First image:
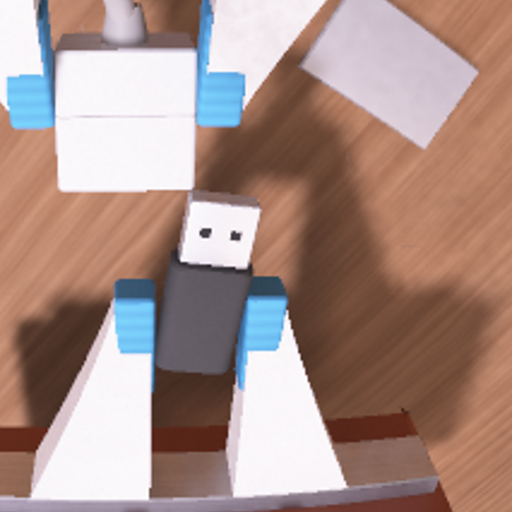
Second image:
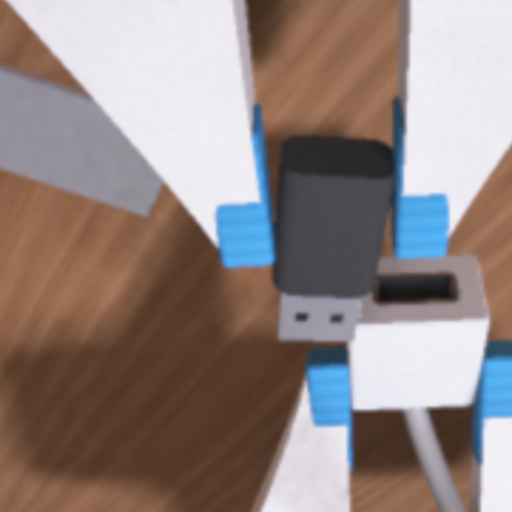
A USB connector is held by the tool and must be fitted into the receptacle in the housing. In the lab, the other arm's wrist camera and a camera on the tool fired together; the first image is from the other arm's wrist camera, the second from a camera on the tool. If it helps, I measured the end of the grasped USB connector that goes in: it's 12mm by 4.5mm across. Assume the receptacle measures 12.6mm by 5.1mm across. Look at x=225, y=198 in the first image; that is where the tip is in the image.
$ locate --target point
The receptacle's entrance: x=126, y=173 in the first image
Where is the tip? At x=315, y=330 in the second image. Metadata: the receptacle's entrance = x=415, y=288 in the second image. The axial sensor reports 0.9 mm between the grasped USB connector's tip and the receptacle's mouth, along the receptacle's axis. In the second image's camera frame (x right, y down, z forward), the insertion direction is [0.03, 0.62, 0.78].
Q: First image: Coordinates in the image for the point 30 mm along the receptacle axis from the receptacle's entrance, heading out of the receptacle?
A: x=128, y=313

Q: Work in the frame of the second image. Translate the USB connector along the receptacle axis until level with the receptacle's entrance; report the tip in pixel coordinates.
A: x=316, y=334

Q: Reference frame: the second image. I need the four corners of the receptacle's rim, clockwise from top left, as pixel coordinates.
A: x=376, y=278, x=451, y=275, x=455, y=298, x=378, y=301

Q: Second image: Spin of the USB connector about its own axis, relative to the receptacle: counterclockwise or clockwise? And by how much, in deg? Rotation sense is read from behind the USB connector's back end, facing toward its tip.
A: 0°

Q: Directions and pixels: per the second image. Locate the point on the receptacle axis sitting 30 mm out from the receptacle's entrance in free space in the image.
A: x=423, y=143

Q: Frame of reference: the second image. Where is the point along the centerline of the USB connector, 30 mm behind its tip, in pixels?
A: x=335, y=182

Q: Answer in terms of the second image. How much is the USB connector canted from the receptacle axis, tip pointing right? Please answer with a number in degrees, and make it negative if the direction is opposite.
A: -8

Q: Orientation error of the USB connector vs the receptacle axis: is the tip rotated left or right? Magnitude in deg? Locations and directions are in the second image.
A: Left, 8°

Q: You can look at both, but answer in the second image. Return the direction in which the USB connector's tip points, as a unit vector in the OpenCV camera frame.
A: [-0.11, 0.63, 0.77]

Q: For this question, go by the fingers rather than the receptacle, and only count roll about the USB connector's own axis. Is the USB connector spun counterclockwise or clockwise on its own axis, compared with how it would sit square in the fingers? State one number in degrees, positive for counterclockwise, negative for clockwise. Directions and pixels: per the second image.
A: 0

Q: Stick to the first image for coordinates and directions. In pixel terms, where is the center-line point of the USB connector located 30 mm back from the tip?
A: x=194, y=341

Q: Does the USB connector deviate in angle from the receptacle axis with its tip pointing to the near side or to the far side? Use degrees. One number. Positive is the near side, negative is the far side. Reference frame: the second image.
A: 1

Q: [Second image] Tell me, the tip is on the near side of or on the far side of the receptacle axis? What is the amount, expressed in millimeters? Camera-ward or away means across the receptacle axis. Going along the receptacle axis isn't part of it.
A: Near side, 9.7 mm

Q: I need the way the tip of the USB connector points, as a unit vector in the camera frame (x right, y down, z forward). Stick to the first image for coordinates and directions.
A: [0.13, -0.90, -0.41]

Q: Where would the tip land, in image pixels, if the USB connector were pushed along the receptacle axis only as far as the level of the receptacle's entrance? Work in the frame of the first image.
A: x=225, y=193

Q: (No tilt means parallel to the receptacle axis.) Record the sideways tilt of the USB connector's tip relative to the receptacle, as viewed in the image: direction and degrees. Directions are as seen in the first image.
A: Right, 8°

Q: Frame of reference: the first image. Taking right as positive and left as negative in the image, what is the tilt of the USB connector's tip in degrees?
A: 8°

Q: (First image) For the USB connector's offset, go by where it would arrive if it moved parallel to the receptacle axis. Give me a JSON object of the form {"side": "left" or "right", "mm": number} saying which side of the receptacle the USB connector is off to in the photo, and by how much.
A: {"side": "right", "mm": 17.1}
